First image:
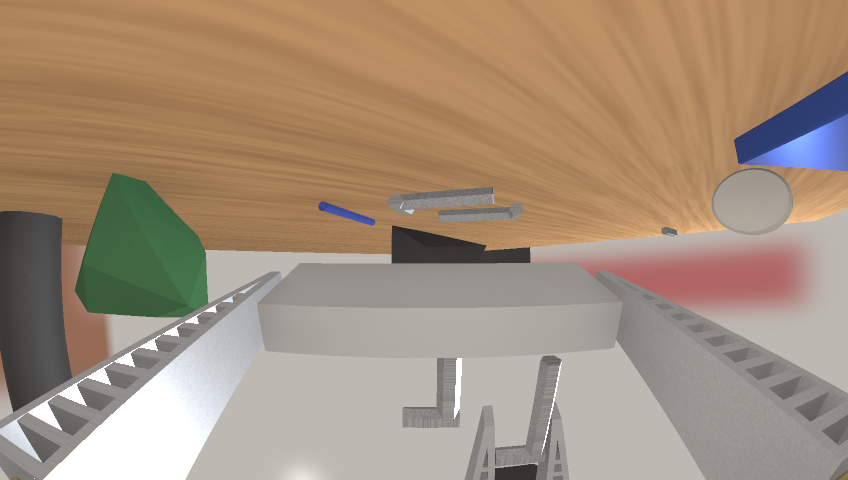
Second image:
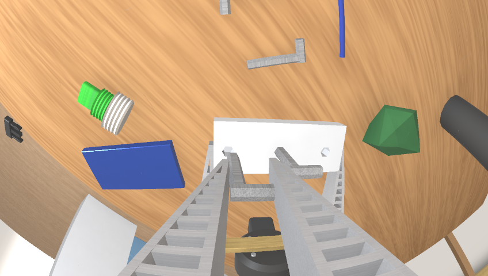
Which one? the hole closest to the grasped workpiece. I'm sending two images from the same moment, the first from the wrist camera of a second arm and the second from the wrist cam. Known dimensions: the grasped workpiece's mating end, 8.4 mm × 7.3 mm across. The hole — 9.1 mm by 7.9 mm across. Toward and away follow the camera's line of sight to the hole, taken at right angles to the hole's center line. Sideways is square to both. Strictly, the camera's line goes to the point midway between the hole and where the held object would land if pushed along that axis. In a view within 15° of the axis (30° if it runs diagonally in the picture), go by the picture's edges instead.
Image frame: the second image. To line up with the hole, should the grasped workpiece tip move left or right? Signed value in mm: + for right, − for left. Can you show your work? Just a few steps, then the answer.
Tip at [232, 157], hole at [228, 151]
Gap along the axis ≈ 13.6 mm
Pushed straight in, it lands at [231, 150]
Its miss has a component of 3.5 px right
Scale that way ≈ 1.38 px/mm
Offset = 3.5 / 1.38 = 2.5 mm
So: -2.5

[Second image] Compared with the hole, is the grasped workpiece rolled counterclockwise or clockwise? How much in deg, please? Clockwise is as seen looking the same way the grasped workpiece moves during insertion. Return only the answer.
clockwise, 1°

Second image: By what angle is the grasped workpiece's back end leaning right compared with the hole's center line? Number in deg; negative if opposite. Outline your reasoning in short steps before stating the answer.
Tip at [232, 157]
50 mm back along its center line: [239, 195]
If it were straight, that would be at [239, 195]
The difference has a component of 0.0 px right
At about 2.19 px/mm, that's 0.0 / 2.19 = 0.0 mm
Its back end leans asin(0.0 / 50) = 0° that way
So: 0

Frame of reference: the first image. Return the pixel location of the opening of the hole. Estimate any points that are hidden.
[563, 326]

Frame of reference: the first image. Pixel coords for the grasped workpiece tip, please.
[551, 359]

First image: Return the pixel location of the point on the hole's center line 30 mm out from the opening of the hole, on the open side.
[551, 396]

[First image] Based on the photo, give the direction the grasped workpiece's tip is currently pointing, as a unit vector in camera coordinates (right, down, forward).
[0.00, -0.97, -0.23]

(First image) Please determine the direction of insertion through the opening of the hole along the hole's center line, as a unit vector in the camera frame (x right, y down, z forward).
[0.00, -0.97, -0.23]

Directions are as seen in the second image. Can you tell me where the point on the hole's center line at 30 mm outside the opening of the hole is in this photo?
[230, 167]

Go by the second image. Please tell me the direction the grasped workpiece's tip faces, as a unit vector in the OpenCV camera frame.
[-0.11, -0.27, 0.96]

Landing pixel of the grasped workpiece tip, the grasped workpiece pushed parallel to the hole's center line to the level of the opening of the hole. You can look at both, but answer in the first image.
[556, 325]
